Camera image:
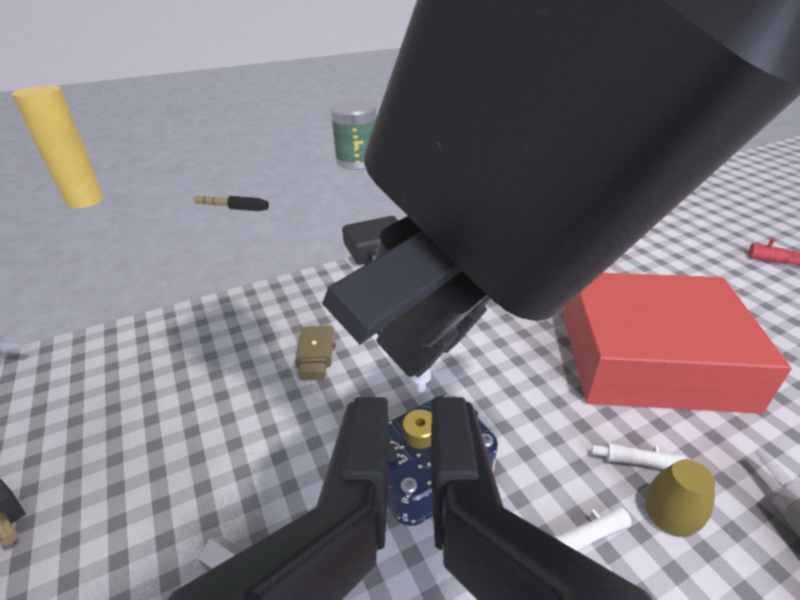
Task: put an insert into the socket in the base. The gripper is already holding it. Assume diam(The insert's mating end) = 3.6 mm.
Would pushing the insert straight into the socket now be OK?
Yes. It's lined up and straight, so guide it straight in.
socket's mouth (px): [420, 422]
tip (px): [420, 388]
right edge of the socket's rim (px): [425, 422]
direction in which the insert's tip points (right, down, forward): [0.01, 0.80, 0.60]
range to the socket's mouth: 18.9 cm
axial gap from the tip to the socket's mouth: 18.5 mm
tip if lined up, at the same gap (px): [420, 388]
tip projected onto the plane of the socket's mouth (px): [420, 422]
